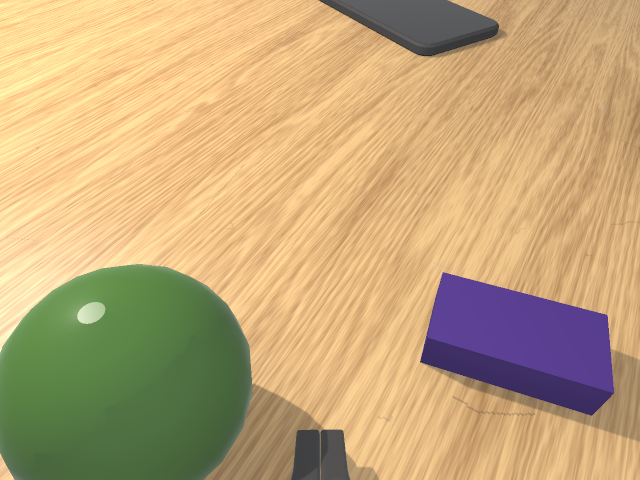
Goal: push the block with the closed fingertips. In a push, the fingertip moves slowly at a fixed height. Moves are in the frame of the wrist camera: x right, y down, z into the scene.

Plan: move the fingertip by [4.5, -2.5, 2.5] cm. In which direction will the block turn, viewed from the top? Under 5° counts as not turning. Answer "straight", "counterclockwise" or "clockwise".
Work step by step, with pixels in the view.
The push goes from [320, 441] to [456, 331].
In the view, it goes mostly right.
The center of mass is at [512, 339].
The push's line passes above the center of mass.
Pushing right, above the center of mass, turns it clockwise.
Answer: clockwise
